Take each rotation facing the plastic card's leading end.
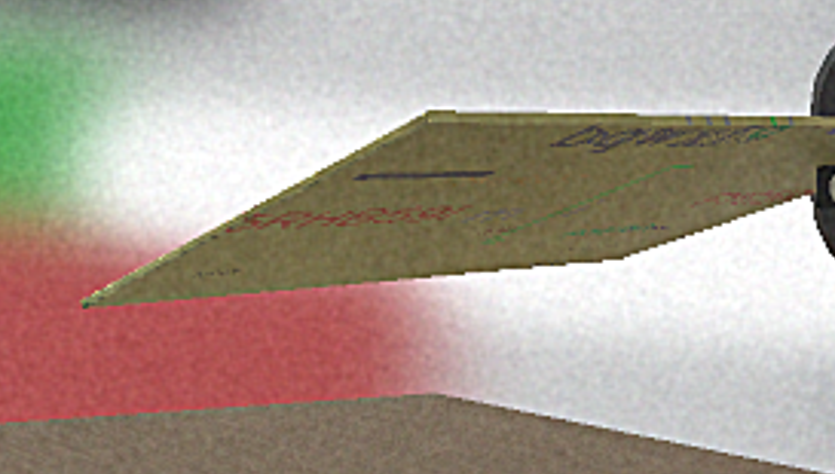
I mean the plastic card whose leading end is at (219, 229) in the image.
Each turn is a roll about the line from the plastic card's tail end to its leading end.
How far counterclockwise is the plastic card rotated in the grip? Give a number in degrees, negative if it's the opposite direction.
19.1
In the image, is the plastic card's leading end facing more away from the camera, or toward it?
Toward
